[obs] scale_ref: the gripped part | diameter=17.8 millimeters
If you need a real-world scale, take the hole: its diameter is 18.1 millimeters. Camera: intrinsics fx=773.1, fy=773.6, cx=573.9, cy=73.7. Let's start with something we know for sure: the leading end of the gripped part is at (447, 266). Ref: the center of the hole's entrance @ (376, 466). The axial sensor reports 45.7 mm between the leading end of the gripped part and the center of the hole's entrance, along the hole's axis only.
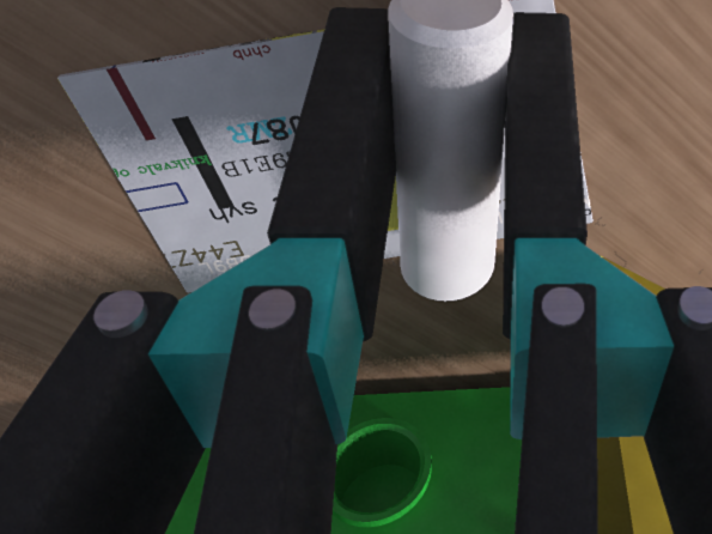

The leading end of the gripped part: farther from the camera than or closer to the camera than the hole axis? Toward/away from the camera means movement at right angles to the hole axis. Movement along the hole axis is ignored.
Farther
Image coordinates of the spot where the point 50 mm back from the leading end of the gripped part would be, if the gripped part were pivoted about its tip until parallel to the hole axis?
(434, 39)
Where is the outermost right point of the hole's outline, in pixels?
(420, 457)
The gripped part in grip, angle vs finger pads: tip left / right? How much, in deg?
Left, 2°
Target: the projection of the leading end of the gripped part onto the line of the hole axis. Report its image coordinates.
(352, 317)
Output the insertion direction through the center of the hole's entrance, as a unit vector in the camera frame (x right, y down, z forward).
[-0.04, 0.85, 0.53]
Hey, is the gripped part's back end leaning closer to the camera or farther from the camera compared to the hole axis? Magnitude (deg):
Closer, 8°
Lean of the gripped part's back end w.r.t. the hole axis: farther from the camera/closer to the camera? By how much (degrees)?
Closer, 8°
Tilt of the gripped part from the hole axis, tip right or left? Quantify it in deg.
Left, 2°
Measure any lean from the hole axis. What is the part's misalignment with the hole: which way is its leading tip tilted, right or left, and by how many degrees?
Left, 2 degrees
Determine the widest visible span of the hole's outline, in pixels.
94 px
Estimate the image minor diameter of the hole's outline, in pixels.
77 px
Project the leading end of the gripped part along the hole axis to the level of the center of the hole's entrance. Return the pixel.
(456, 413)
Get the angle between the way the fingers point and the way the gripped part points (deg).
93°
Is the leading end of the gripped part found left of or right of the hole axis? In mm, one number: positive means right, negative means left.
18.0
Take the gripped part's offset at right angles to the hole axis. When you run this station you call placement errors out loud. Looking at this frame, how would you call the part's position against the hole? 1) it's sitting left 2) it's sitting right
2
